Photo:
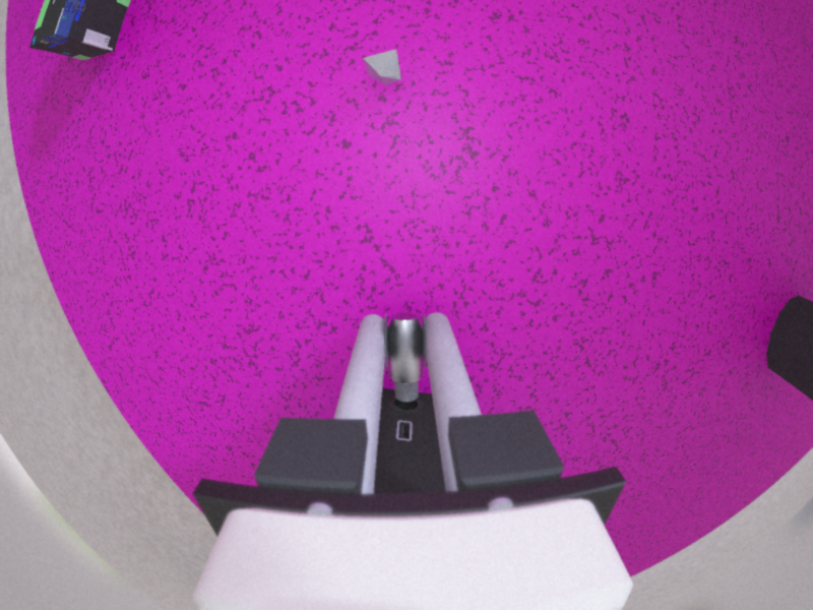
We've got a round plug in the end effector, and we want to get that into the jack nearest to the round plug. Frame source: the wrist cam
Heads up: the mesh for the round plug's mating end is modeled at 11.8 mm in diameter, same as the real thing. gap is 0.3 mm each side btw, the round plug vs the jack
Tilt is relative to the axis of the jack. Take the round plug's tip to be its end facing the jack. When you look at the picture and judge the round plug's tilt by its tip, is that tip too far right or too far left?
The tip is too far right.
